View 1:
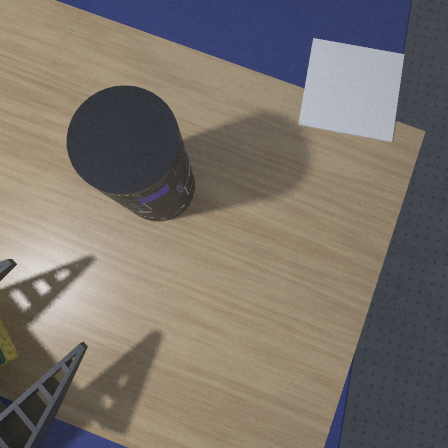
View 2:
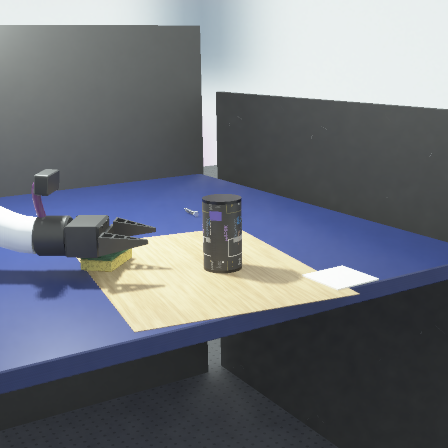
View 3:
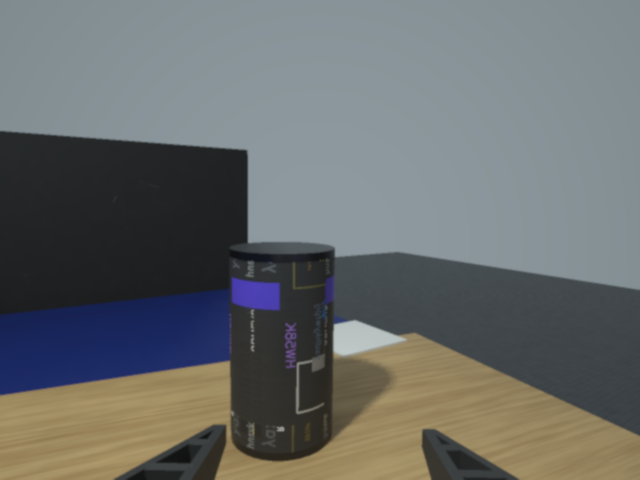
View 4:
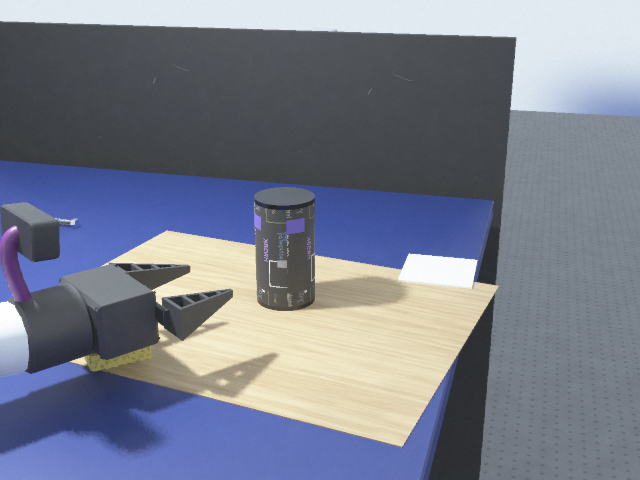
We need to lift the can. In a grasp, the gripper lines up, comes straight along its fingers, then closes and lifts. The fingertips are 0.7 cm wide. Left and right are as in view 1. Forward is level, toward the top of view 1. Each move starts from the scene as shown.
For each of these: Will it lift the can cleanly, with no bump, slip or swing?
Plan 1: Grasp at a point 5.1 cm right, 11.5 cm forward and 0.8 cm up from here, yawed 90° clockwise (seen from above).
No
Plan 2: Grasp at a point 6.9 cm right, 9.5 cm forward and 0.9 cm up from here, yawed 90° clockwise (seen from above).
Yes
